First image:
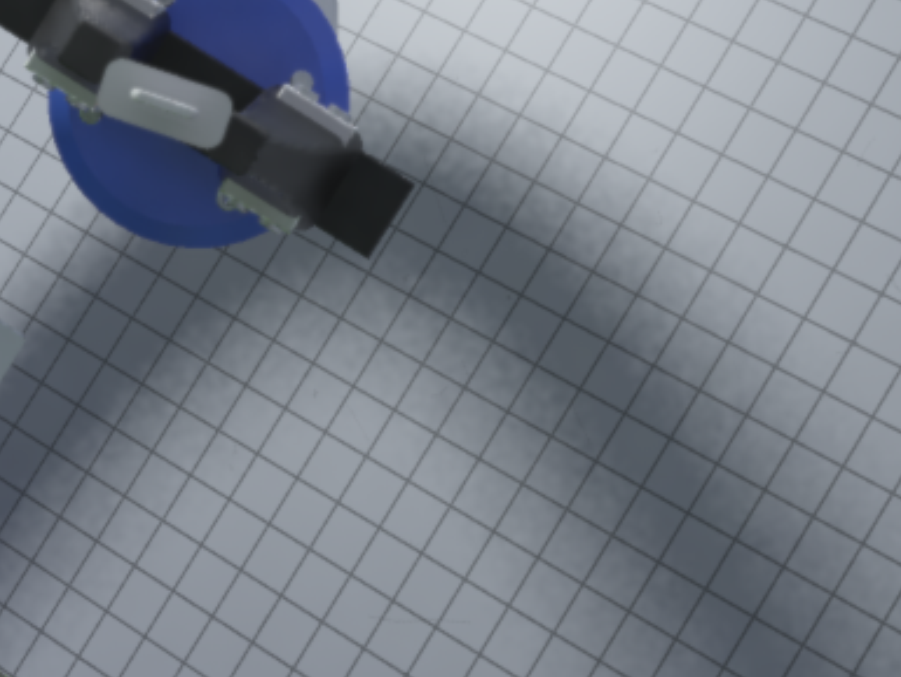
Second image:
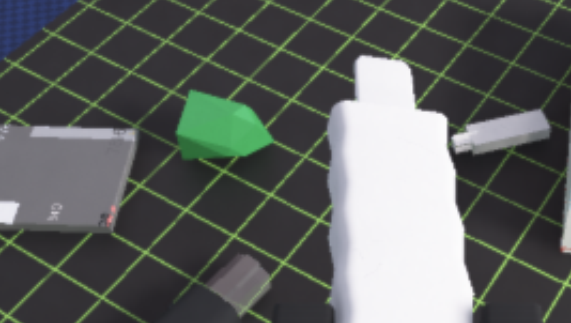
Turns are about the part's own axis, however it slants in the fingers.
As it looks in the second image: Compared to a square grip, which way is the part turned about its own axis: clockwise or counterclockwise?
clockwise

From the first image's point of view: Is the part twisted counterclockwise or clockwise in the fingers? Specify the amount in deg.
counterclockwise, 13°

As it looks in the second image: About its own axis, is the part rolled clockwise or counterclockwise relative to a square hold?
clockwise

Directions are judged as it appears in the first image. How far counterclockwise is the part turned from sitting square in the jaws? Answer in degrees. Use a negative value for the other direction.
13
